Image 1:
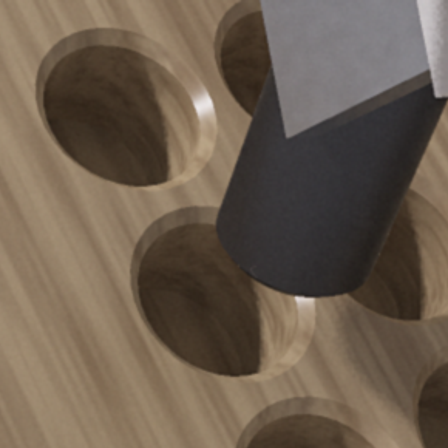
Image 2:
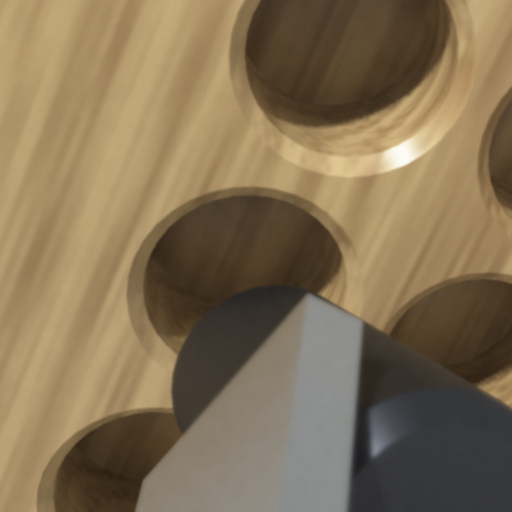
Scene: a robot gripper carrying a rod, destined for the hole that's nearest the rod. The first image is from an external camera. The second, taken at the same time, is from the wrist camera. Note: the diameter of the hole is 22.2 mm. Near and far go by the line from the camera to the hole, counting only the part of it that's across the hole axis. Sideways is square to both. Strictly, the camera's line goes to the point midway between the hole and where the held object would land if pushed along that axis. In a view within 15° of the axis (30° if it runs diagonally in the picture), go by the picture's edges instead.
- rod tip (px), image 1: (289, 254)
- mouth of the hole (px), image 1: (224, 292)
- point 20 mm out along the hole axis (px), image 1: (291, 211)
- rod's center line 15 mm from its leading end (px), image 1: (329, 155)
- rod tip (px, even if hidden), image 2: (267, 378)
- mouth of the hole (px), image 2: (247, 295)
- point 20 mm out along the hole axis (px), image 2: (258, 392)
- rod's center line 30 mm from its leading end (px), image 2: (365, 470)
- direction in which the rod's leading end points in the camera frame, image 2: [-0.40, -0.12, 0.91]
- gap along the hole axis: 12.6 mm
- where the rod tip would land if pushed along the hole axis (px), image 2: (259, 319)
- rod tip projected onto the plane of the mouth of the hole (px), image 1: (247, 303)
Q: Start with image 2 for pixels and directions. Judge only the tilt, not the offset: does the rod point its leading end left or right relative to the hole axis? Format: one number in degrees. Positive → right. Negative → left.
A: -12
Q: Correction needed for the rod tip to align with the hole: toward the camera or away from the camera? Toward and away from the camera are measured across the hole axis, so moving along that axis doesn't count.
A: toward
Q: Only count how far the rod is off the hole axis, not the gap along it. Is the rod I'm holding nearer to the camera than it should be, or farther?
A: It's farther than it should be.
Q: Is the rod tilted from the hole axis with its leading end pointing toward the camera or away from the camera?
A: away
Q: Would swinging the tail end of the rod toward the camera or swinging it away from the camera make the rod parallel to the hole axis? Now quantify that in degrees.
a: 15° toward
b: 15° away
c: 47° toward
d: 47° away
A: b
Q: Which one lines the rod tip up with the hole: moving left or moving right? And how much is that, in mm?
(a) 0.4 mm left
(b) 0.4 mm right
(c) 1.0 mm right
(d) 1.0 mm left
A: d
